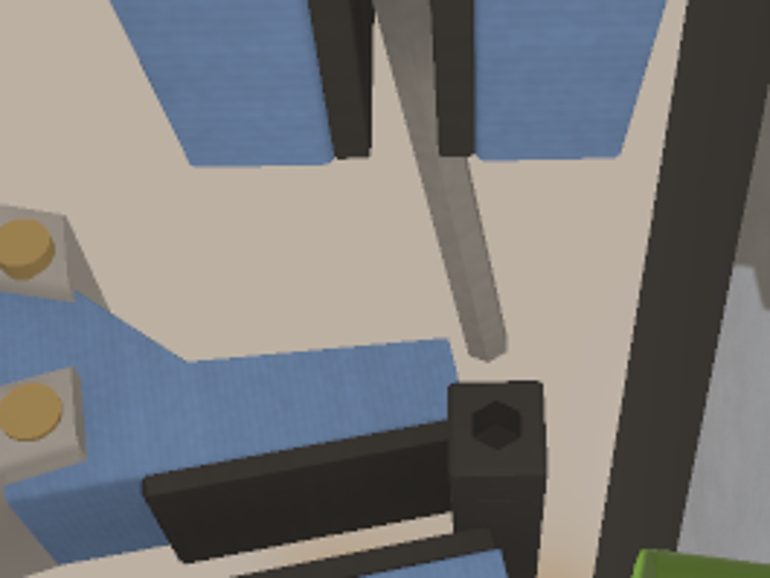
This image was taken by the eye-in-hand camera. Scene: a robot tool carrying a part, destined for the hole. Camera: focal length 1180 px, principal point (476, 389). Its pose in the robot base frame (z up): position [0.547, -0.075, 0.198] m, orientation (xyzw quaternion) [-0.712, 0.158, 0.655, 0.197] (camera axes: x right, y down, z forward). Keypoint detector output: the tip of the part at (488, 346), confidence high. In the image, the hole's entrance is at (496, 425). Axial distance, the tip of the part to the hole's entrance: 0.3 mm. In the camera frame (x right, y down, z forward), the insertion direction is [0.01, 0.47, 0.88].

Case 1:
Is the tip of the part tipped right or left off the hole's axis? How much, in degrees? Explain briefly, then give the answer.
Tip at (488, 346)
20 mm back along its center line: (435, 133)
If it were straight, that would be at (487, 161)
The difference has a component of 52.8 px left
At about 18.19 px/mm, that's 52.8 / 18.19 = 2.9 mm
Its back end leans asin(2.9 / 20) = 8° that way, so its tip points right
Final answer: 8° right
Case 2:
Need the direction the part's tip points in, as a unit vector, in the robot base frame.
[-0.97, -0.09, -0.25]
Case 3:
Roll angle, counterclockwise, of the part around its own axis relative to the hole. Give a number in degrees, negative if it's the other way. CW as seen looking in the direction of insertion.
0
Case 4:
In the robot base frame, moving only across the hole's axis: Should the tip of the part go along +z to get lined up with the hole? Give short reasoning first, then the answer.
Move right ≈ 0.6 mm, along [0.10, 0.02, -0.99]
Move farther from the camera ≈ -5.9 mm, along [0.02, 1.00, 0.03]
z: 0.6 × -0.99 + -5.9 × 0.03 = -0.8 mm
Final answer: no
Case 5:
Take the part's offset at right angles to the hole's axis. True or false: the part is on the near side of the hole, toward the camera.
False
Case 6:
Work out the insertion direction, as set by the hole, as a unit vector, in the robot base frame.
[-0.99, 0.02, -0.10]
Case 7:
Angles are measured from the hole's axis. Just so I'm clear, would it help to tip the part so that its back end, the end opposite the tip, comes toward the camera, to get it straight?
Yes
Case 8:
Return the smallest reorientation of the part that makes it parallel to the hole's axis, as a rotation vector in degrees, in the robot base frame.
[1, 9, -6]
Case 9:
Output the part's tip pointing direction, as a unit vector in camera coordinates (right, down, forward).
[0.15, 0.56, 0.81]
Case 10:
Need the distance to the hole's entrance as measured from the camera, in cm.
7.9 cm
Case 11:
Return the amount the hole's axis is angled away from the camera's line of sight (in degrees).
26
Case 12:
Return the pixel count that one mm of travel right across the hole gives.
14.9
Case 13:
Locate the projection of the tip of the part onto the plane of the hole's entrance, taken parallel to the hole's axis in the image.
(488, 348)
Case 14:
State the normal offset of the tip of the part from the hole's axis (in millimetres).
6.0
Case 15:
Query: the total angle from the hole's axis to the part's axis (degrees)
11
